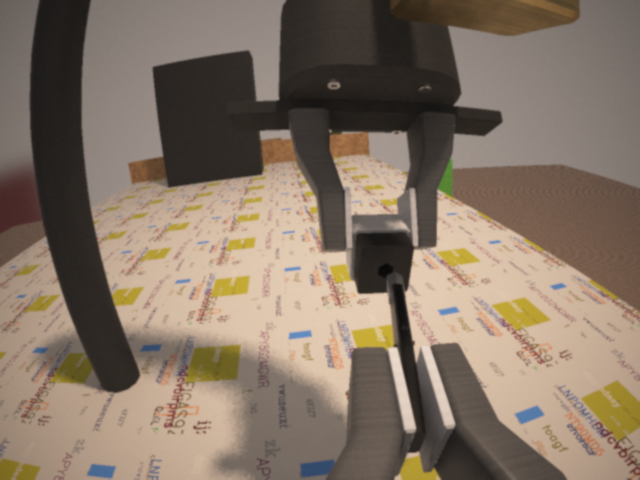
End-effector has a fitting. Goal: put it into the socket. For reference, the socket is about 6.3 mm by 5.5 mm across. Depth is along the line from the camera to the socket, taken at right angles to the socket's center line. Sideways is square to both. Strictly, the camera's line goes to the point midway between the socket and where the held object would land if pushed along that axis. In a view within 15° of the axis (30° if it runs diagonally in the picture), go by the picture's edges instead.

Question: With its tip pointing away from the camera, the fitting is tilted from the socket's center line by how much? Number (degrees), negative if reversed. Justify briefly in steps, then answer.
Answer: If it were straight, the fitting would be seen about 36° from end-on
It's seen about 33° from end-on
Its back end leans 36 - 33 = 3° nearer to the camera, so its tip points further from the camera
Final answer: 3
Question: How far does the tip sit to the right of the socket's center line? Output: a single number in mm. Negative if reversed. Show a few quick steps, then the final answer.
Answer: Tip at [394, 278], socket at [385, 270]
Gap along the axis ≈ 8.3 mm
Pushed straight in, it lands at [388, 265]
Its miss has a component of 4.8 px to the right
Scale that way ≈ 2.83 px/mm
Offset = 4.8 / 2.83 = 1.7 mm
Final answer: 1.7
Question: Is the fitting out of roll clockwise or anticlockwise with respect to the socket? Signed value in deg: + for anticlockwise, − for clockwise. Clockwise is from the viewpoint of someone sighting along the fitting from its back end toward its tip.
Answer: 0
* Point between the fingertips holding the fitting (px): [402, 374]
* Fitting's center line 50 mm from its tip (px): [409, 399]
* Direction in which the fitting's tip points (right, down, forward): [0.09, -0.45, 0.89]
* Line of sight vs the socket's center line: 35 degrees
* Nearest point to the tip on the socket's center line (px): [390, 283]
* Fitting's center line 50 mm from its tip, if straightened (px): [440, 398]
